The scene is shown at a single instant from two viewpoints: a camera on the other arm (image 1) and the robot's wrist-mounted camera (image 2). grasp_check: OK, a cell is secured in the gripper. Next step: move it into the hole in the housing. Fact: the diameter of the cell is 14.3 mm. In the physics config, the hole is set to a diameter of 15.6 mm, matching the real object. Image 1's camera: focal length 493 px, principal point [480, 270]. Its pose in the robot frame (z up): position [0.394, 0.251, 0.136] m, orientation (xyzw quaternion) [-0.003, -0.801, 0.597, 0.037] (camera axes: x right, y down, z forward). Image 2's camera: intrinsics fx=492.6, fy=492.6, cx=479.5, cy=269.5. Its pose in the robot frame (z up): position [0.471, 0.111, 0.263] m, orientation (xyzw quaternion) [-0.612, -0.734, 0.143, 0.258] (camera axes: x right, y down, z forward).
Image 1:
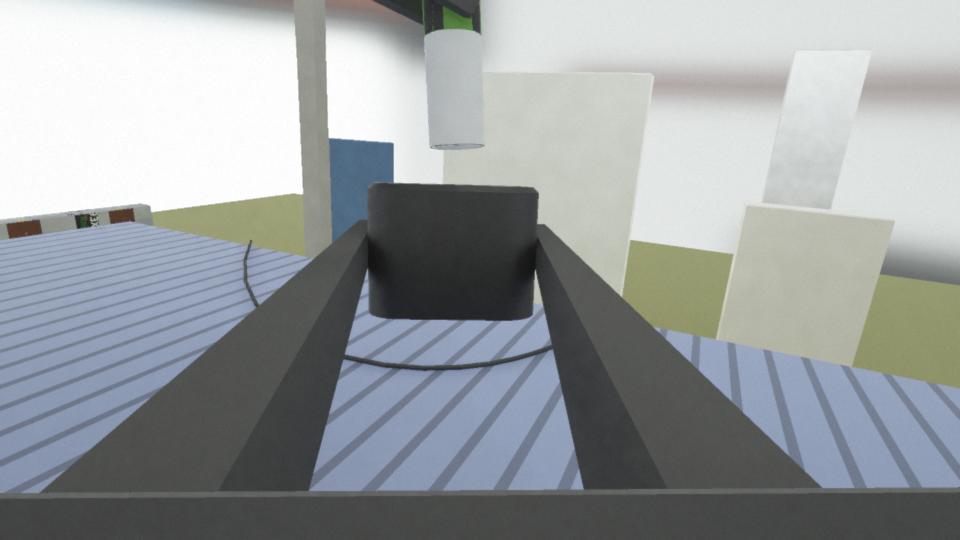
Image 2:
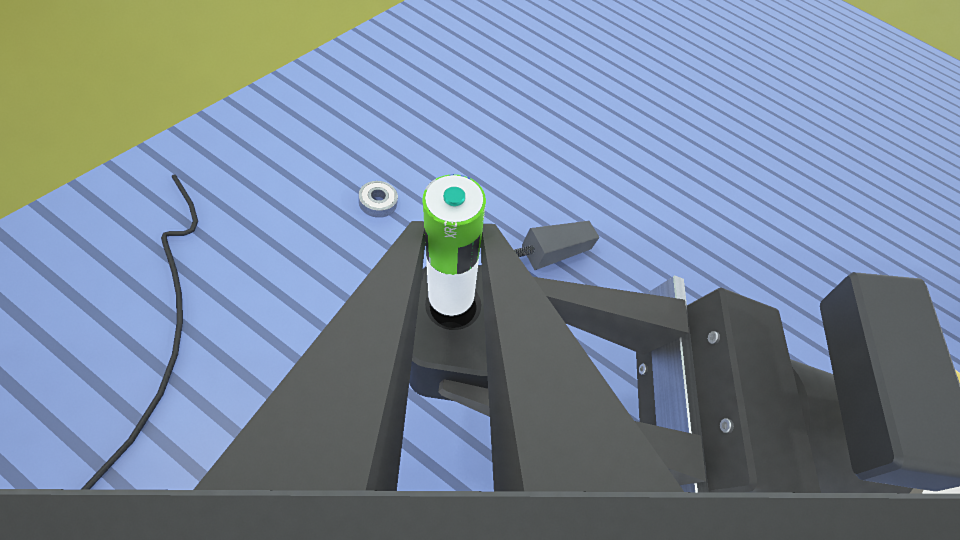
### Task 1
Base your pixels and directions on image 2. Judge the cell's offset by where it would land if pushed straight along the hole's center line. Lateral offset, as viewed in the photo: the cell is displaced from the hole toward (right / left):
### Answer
Left
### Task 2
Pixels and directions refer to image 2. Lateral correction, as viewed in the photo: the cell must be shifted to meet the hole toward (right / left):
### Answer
Right
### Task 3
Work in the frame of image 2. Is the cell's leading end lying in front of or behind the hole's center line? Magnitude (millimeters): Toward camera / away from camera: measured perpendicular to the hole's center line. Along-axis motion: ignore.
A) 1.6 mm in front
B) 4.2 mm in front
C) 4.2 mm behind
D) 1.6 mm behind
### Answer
A
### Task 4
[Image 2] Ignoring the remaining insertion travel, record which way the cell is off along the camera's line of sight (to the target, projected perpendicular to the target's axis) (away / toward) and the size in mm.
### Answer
Toward, 1.6 mm
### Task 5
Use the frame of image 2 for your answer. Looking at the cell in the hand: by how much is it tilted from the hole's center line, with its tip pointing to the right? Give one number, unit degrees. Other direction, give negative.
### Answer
+1
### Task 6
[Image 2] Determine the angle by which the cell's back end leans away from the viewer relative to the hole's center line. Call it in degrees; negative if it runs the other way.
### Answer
-3
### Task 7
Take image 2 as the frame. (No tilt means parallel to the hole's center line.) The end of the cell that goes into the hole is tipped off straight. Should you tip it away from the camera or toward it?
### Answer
toward
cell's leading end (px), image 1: [457, 147]
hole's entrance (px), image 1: [463, 184]
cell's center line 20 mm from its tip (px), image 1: [454, 66]
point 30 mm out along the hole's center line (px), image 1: [465, 62]
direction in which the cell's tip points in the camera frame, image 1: [0.03, 0.99, 0.16]
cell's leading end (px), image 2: [451, 294]
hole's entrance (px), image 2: [453, 304]
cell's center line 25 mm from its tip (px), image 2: [452, 254]
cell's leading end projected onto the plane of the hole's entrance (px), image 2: [450, 308]
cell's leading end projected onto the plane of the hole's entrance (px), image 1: [456, 184]
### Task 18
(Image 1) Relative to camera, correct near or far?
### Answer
Near
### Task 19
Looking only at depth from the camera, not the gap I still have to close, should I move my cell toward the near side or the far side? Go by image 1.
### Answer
Toward the near side.
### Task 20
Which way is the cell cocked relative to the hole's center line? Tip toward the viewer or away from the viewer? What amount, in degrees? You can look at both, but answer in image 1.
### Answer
toward, 1 deg
